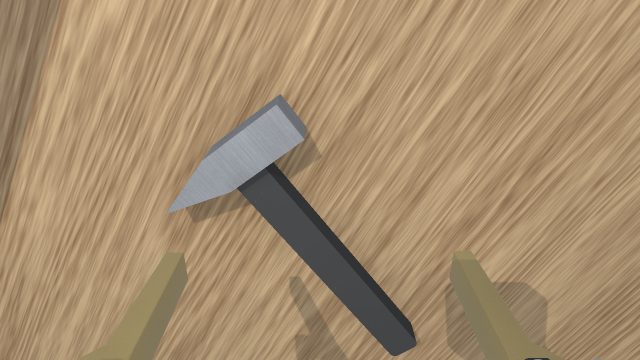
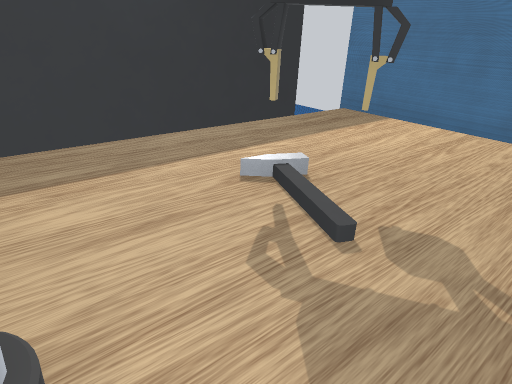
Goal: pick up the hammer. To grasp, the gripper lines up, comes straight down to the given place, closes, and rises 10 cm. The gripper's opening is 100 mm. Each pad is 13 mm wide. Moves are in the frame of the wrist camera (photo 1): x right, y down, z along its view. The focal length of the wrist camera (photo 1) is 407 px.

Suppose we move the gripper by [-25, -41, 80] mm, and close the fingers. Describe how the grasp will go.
It's held firmly, and lifts cleanly.

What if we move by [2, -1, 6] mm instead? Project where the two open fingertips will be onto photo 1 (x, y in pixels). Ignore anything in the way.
[197, 261] and [452, 260]
